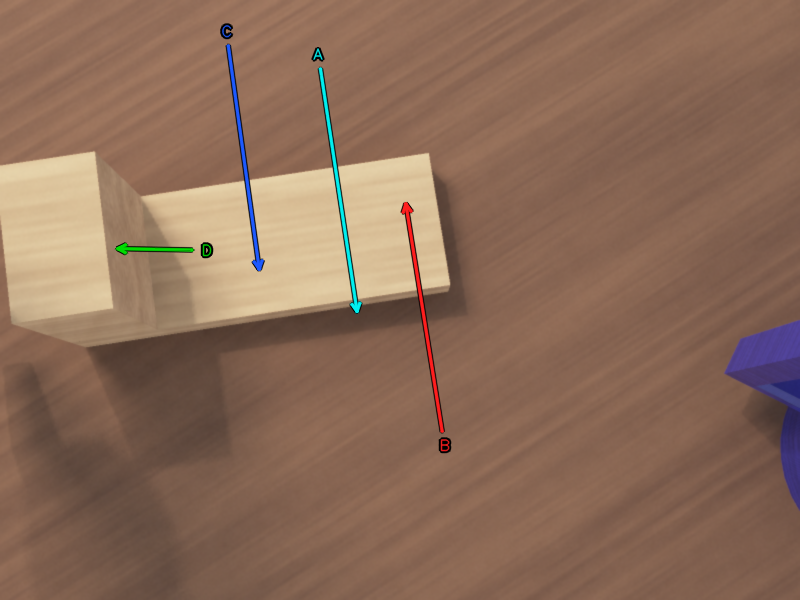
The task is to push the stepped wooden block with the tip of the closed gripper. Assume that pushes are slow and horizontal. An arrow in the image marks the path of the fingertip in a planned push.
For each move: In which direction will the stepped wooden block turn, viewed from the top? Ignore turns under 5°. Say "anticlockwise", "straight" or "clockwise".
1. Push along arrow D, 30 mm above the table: straight
